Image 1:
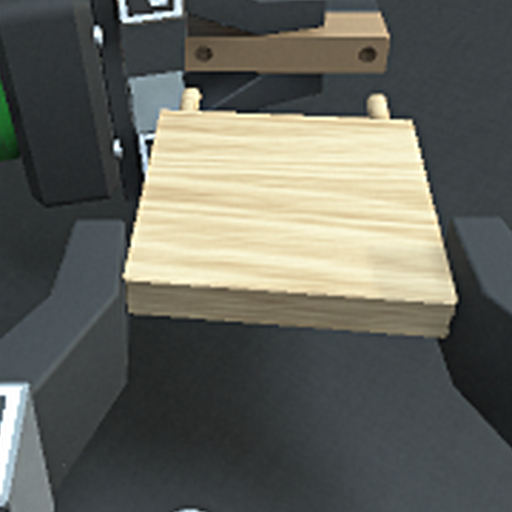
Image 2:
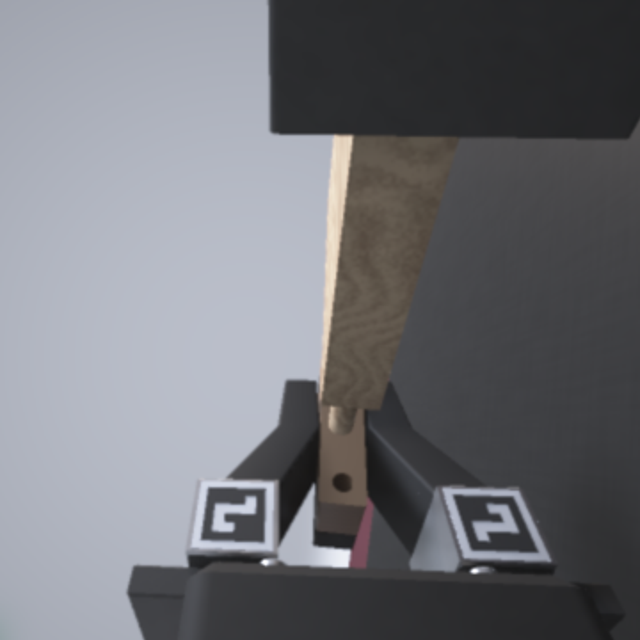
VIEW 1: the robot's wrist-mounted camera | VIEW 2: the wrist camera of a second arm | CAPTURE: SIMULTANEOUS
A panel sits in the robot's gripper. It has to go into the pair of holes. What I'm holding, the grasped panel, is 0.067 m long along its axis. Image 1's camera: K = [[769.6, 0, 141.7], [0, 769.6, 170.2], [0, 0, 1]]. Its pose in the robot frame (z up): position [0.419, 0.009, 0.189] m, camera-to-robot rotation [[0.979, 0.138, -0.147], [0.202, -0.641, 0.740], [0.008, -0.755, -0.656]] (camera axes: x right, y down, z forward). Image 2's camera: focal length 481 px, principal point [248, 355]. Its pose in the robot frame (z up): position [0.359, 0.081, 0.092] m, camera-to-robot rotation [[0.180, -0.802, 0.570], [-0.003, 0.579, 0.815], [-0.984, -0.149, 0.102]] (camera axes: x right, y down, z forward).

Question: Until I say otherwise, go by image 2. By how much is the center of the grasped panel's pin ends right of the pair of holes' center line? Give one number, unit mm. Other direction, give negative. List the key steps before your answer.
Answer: Leading end at [341, 338], pair of holes at [342, 405]
Gap along the axis ≈ 26.2 mm
Pushed straight in, it lands at [330, 412]
Its miss has a component of 10.7 px left
Scale that way ≈ 4.09 px/mm
Offset = 10.7 / 4.09 = 2.6 mm
Answer: -2.6
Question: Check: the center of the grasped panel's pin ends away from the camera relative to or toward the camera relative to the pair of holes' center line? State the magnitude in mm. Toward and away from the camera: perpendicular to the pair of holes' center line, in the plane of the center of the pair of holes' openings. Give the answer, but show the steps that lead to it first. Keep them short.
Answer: Image 2: leading end at [341, 338], pair of holes at [342, 405]
Image 1: leading end at [282, 97], pair of holes at [284, 54]
Let g be the gap along the axis, d the offset away from image 2's camera, and s the offset to the right in image 2
s ≈ -2.6 mm
In image 2 it looks 13.7 mm out along the axis: 0.61 g + 0.79 d + 0.01 s = 13.7
In image 1 it looks -2.0 mm across the axis (right is positive): 0.95 d - 0.3 s = -2.0
Solving: g = 26.3 mm, d = -2.9 mm
Answer: toward, 2.9 mm
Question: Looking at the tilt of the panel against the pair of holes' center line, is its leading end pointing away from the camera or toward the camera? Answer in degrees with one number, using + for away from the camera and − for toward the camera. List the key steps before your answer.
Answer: If it were straight, the panel would be seen about 45° from end-on
It's seen about 42° from end-on
Its rear end leans 45 - 42 = 3° toward the camera, so its leading end points away from the camera
Answer: 3
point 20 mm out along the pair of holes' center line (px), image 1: [290, 94]
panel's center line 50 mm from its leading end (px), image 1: [283, 240]
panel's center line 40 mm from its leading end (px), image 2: [368, 153]
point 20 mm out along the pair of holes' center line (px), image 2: [351, 350]
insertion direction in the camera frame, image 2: [0.04, 0.68, 0.73]
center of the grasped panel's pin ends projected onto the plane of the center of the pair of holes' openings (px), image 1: [275, 44]
